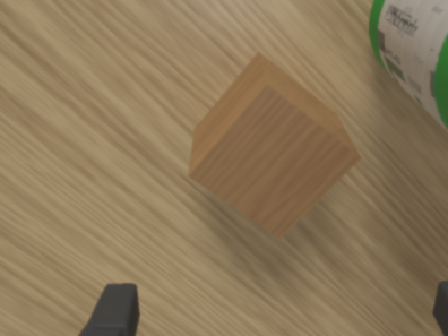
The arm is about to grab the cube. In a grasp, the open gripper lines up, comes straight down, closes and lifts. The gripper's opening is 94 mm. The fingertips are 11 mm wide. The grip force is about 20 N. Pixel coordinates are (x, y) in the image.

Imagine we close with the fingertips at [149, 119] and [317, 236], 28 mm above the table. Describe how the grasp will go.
It's held firmly, and lifts cleanly.
